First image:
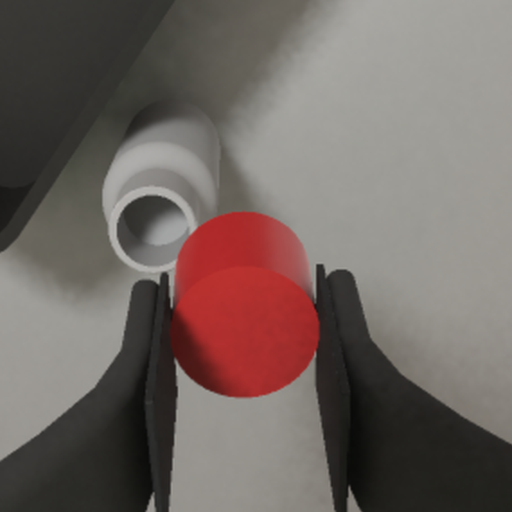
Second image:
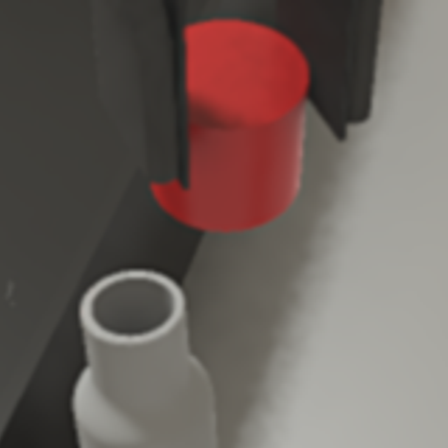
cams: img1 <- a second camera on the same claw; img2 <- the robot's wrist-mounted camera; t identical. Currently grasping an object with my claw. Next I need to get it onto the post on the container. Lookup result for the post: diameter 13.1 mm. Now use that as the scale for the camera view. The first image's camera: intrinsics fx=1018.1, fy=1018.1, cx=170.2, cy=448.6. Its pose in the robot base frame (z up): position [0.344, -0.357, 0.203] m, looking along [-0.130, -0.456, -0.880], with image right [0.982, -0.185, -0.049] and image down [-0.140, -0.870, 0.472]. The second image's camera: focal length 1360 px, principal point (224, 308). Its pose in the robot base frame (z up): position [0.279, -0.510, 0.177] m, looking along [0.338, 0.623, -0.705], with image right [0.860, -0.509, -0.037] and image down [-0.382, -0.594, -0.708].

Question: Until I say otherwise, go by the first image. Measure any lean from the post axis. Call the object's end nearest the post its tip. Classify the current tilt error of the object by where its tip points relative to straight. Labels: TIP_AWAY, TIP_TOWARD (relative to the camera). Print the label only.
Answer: TIP_TOWARD
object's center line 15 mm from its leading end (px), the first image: (244, 329)
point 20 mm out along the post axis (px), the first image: (142, 275)
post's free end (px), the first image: (152, 231)
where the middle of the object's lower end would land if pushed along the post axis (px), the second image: (230, 282)
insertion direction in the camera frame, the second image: [0.04, 0.71, 0.71]
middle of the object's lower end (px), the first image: (241, 274)
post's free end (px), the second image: (132, 306)
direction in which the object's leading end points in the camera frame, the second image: [-0.01, 0.62, 0.78]
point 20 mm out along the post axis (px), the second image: (118, 183)
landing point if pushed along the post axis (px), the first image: (240, 236)
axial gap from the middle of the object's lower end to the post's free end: 17 mm
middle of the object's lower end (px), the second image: (225, 178)

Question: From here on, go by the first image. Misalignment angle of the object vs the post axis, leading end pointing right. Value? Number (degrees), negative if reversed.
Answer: -1
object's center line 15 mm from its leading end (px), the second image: (227, 82)
